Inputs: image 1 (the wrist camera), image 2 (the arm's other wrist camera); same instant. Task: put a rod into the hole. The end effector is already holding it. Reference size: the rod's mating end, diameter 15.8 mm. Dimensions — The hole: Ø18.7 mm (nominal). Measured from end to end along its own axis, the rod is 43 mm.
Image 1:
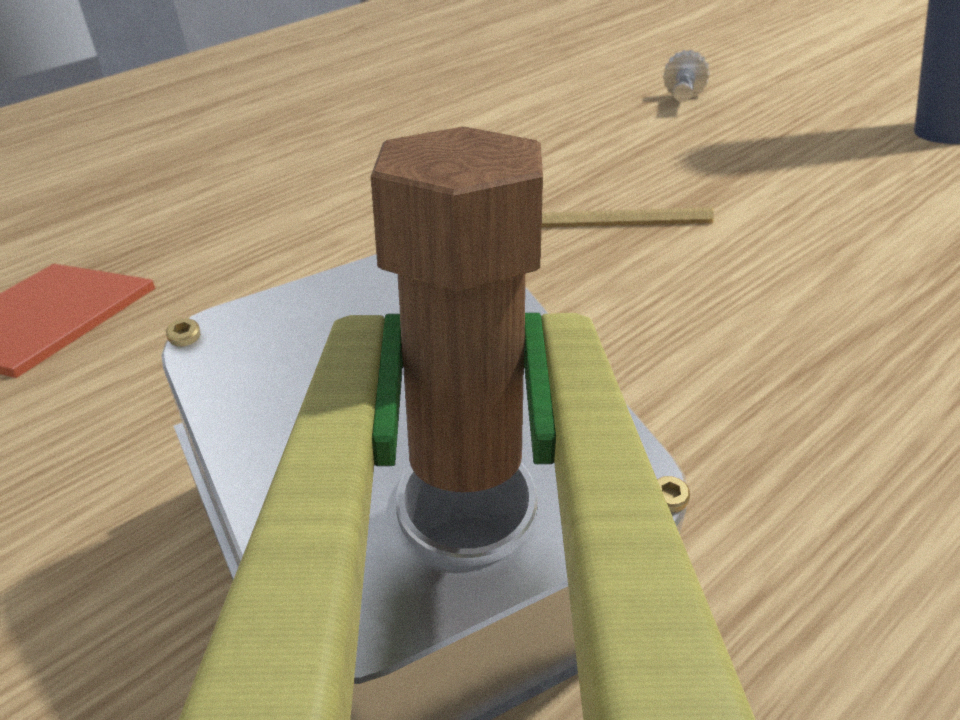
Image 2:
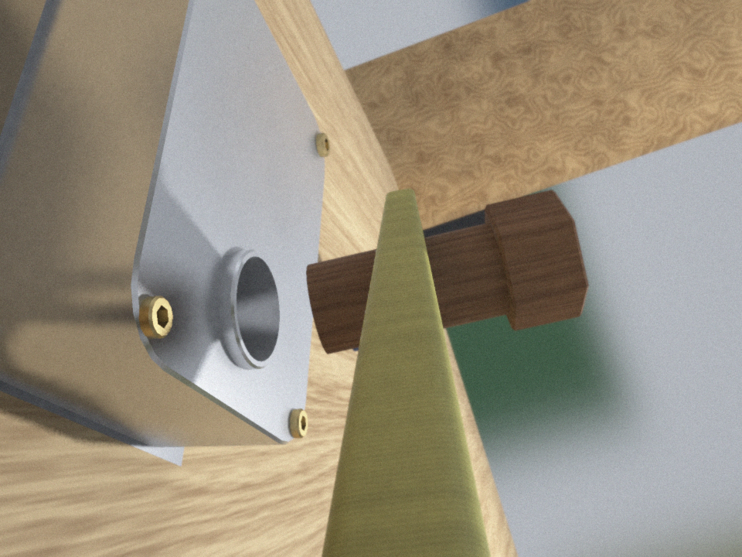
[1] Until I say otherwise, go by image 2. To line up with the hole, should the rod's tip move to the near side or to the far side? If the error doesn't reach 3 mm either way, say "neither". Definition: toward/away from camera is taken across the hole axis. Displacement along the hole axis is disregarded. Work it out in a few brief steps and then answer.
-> Image 2: tip at (318, 309), hole at (259, 308)
Image 1: tip at (465, 455), hole at (466, 495)
Let g be the gap along the axis, d the offset away from image 2's camera, and s the offset downward in image 2
s ≈ 0.9 mm
In image 2 it looks 10.0 mm out along the axis: 0.92 g + 0.4 d = 10.0
In image 1 it looks -0.1 mm across the axis (right is positive): 0.62 d + 0.79 s = -0.1
Solving: g = 11.4 mm, d = -1.3 mm
=> neither
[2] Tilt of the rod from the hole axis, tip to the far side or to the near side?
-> Near side
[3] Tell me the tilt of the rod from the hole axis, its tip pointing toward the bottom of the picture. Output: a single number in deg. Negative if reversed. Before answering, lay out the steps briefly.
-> Tip at (318, 309)
30 mm back along its center line: (490, 270)
If it were straight, that would be at (494, 296)
The difference has a component of 26.9 px toward the top of the picture
At about 6.05 px/mm, that's 26.9 / 6.05 = 4.4 mm
Its back end leans asin(4.4 / 30) = 8° that way, so its tip points toward the bottom of the picture
=> +8
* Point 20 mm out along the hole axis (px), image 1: (465, 406)
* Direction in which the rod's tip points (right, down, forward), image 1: [0.01, 0.85, 0.53]
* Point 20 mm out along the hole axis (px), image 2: (367, 300)
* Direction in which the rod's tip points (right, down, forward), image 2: [-0.97, 0.22, 0.07]
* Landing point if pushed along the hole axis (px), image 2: (257, 313)
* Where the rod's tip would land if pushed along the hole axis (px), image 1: (466, 503)
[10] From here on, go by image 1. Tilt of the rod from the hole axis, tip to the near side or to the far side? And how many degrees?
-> 13° to the near side
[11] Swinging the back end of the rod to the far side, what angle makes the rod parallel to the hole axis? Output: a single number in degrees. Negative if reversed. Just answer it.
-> -13
